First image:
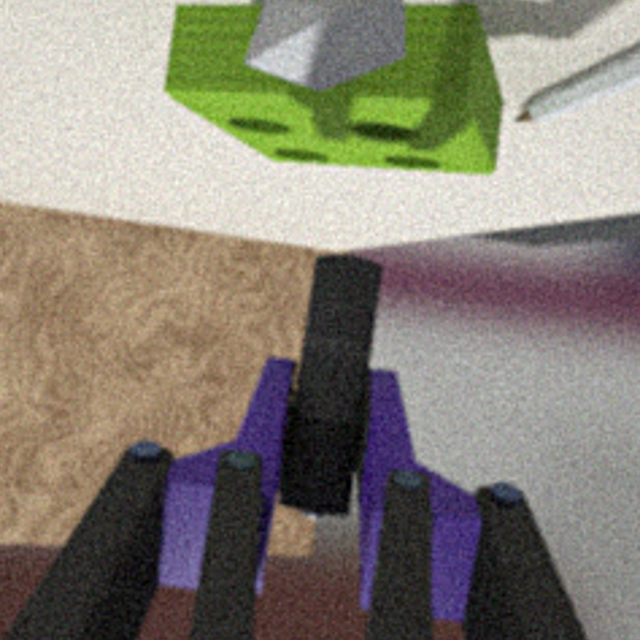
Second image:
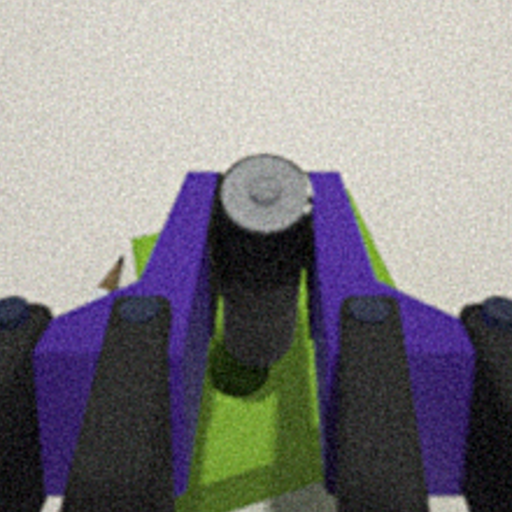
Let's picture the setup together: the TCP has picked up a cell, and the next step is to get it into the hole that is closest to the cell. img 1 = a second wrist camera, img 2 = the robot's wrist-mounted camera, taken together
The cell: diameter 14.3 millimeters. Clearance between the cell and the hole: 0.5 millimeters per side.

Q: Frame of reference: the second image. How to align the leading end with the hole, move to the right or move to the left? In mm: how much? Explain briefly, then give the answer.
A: Leading end at (259,329), hole at (238,364)
Gap along the axis ≈ 30.3 mm
Pushed straight in, it lands at (259,403)
Its miss has a component of 19.8 px to the right
Scale that way ≈ 4.34 px/mm
Offset = 19.8 / 4.34 = 4.6 mm
=> left, 4.6 mm
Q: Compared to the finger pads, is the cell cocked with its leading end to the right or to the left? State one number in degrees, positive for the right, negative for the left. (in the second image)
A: -2
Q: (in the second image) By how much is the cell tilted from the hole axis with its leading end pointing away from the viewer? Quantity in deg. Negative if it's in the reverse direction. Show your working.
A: Leading end at (259,329)
50 mm back along its center line: (265,192)
If it were straight, that would be at (257,155)
The difference has a component of 34.8 px toward the viewer
At about 4.97 px/mm, that's 34.8 / 4.97 = 7.0 mm
Its back end leans asin(7.0 / 50) = 8° that way, so its leading end points away from the viewer
=> 8
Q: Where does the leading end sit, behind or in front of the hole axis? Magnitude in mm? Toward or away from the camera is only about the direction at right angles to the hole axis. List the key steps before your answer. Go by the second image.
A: The second image: leading end at (259,329), hole at (238,364)
The first image: leading end at (349,261), hole at (387,132)
Let g be the gap along the axis, d the offset away from the second image's camera, and s the offset to the right in the second image
s ≈ 4.6 mm
In the second image it looks 6.0 mm out along the axis: 0.47 g + 0.88 d - 0.02 s = 6.0
In the first image it looks 27.4 mm out along the axis: 0.97 g + 0.23 d = 27.4
Solving: g = 30.5 mm, d = -9.3 mm
=> in front, 9.3 mm
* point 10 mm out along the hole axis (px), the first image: (382,176)
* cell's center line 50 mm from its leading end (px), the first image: (313,510)
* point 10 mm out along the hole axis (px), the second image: (237,341)
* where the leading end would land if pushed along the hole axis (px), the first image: (366,120)
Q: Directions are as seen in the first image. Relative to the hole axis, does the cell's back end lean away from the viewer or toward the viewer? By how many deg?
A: toward, 8°
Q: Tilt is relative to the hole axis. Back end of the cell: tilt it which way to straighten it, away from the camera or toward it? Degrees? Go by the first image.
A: Away from the camera, 8°
